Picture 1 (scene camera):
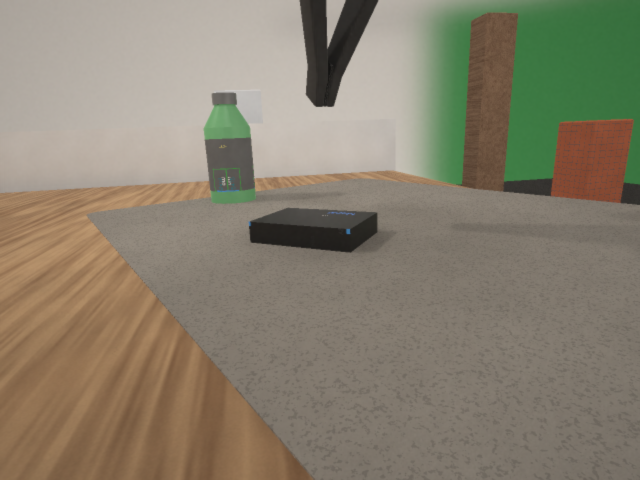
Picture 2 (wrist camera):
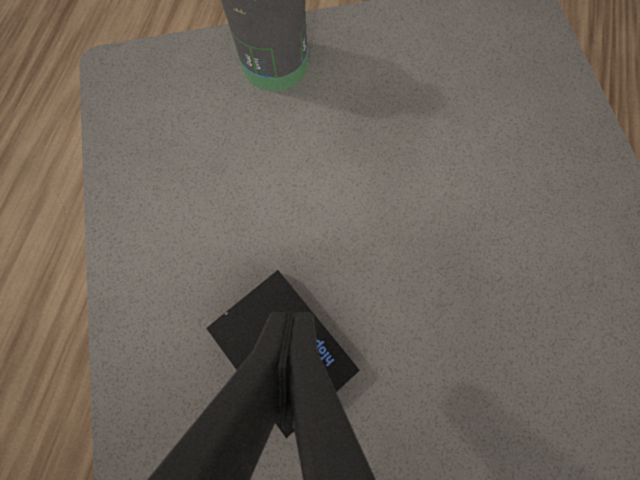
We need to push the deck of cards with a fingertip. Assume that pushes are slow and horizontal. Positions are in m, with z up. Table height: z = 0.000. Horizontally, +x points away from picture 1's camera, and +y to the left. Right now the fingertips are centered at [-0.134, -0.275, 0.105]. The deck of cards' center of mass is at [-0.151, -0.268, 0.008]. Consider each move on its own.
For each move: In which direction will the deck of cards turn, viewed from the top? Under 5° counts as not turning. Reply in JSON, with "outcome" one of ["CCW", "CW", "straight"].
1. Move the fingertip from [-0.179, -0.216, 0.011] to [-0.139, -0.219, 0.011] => {"outcome": "CW"}
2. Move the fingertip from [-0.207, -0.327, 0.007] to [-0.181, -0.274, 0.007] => {"outcome": "CW"}
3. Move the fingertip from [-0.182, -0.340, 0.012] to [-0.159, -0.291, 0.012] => {"outcome": "straight"}
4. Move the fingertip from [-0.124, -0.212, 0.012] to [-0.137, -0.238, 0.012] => {"outcome": "straight"}
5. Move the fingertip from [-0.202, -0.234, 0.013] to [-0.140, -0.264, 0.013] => {"outcome": "CW"}
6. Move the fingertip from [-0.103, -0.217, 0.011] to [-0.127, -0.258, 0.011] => {"outcome": "CW"}
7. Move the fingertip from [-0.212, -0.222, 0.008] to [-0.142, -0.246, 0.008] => {"outcome": "CW"}
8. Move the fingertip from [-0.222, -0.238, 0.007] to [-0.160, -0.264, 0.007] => {"outcome": "straight"}
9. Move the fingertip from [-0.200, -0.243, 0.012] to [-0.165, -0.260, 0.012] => {"outcome": "straight"}
